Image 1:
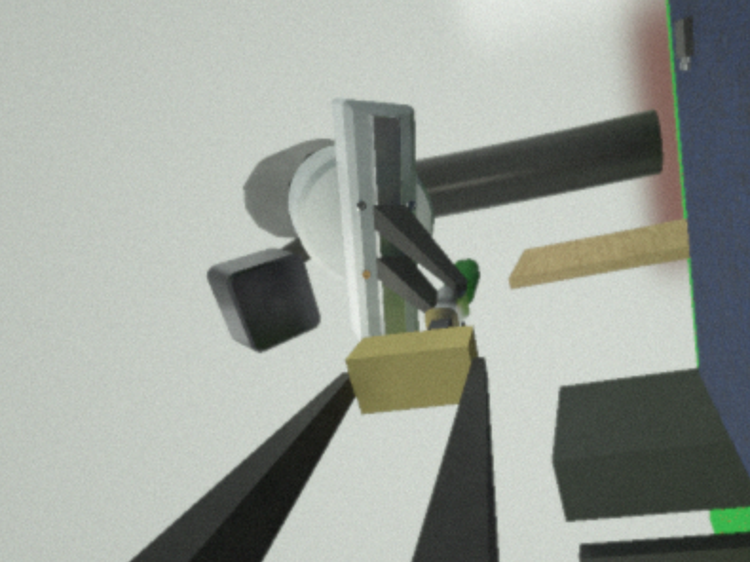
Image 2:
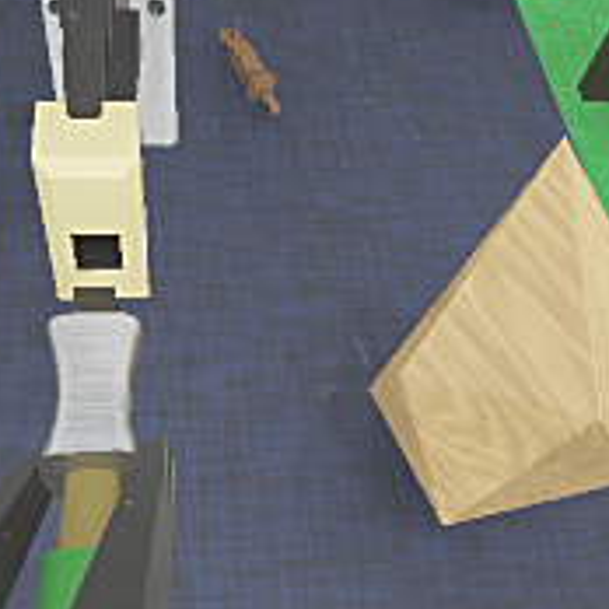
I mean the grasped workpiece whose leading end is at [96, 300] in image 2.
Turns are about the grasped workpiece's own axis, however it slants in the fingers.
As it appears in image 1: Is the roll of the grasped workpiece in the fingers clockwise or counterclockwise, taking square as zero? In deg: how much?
12 degrees counterclockwise

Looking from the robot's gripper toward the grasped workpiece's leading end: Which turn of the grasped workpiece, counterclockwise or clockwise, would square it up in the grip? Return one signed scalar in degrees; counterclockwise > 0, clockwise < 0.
+12
